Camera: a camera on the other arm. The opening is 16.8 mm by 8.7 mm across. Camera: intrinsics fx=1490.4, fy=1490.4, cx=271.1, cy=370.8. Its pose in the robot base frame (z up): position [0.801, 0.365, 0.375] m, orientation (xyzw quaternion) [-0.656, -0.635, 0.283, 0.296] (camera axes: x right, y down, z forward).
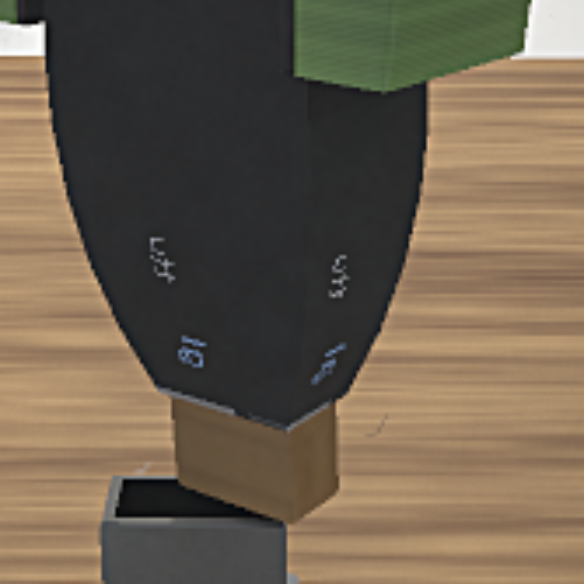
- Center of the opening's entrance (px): (196, 498)
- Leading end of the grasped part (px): (257, 490)
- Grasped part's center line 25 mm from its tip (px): (245, 269)
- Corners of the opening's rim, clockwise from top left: (122, 478), (274, 480), (273, 518), (114, 517)
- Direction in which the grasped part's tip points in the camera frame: [0.04, 0.91, 0.41]
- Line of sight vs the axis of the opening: 62 degrees
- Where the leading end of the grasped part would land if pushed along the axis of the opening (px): (257, 507)
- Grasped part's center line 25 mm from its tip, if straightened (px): (256, 268)
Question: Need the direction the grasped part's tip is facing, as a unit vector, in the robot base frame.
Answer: [0.30, 0.04, -0.95]
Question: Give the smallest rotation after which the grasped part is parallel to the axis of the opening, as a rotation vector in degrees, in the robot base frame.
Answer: [-3, -1, -1]
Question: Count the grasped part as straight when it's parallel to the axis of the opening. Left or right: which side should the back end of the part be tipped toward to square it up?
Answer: Right
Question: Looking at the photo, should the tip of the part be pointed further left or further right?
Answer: It should be pointed further left.
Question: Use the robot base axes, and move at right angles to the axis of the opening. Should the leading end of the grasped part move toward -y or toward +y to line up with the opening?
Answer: -y
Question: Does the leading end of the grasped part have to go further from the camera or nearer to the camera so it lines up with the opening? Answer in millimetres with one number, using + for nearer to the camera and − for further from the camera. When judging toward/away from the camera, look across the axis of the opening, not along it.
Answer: -2.2
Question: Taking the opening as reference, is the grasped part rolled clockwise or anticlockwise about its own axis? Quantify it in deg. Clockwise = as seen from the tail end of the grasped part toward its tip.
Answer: 37 degrees clockwise
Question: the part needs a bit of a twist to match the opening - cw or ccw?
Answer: ccw
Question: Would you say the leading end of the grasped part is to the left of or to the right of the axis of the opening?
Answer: Right
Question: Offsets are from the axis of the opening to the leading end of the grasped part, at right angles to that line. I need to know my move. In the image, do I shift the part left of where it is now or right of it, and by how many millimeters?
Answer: Left of it, 6.6 mm
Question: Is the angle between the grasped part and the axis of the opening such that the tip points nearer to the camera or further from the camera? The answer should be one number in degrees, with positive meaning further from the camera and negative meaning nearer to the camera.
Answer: 1
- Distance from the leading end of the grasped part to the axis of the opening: 6.9 mm
